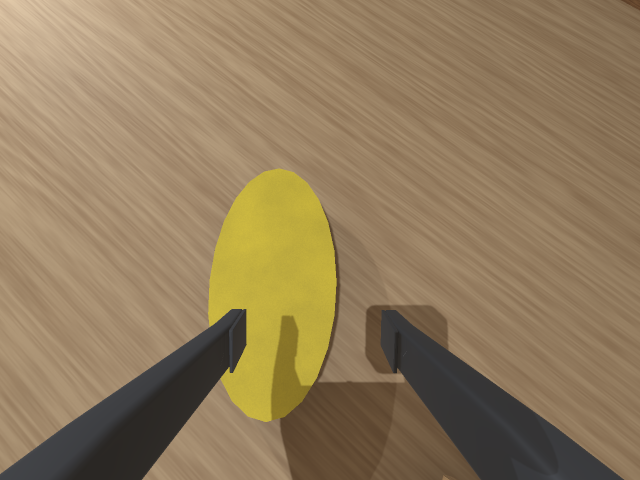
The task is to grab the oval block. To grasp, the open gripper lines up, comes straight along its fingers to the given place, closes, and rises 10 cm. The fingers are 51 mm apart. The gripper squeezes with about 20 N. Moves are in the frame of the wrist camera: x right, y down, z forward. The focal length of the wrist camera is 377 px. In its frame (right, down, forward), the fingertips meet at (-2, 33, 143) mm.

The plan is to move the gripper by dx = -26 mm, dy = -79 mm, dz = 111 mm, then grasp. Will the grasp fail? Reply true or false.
true

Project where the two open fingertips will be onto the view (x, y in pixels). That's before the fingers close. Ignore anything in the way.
(240, 171) and (315, 172)

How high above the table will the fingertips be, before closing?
28 mm

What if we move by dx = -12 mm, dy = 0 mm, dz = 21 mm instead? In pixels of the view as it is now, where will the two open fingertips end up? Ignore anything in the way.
(228, 315) and (345, 316)

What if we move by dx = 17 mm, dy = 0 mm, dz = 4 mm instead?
(291, 324) and (422, 325)

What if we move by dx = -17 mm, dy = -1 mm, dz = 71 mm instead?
(241, 295) and (331, 296)

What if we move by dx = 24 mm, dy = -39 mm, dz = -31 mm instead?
(307, 218) and (478, 220)
